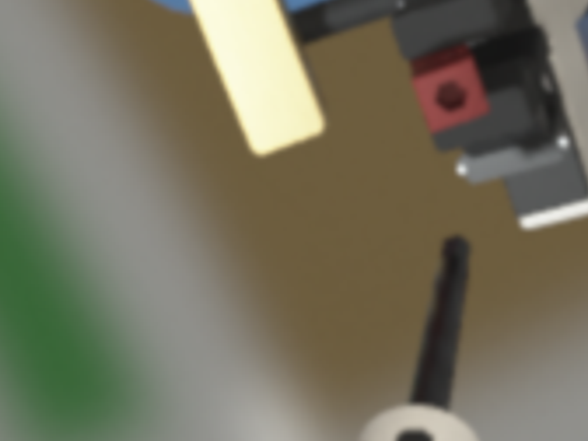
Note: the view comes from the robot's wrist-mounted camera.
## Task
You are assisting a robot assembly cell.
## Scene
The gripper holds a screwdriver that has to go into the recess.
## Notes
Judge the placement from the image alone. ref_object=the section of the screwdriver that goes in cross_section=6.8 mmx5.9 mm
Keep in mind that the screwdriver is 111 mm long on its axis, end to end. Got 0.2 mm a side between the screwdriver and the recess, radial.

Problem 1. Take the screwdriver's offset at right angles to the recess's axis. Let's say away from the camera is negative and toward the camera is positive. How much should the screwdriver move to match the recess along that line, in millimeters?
+31.4 mm
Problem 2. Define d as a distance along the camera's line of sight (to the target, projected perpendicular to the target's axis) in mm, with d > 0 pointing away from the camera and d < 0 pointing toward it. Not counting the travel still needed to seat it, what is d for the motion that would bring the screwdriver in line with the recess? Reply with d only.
-31.4
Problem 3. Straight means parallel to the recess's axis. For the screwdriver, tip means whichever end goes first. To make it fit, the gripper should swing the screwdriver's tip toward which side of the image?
Left
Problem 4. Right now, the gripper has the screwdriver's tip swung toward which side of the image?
Right
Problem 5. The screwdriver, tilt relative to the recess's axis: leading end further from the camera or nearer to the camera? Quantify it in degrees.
3° nearer
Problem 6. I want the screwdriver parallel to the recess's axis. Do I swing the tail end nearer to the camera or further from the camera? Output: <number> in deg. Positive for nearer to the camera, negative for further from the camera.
3
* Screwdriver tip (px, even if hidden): (456, 247)
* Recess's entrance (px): (451, 96)
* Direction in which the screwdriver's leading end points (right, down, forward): [0.11, -0.33, 0.94]
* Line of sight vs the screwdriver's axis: 26°
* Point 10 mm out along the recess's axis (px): (453, 108)
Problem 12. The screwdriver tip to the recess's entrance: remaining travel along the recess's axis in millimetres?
Can't tell exactly from nearly end-on: probably 0 to 19 mm. A look from the side would help.
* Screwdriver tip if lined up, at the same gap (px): (452, 101)
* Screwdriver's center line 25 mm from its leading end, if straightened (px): (463, 297)
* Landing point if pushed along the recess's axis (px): (455, 240)
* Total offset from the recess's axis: 31.7 mm
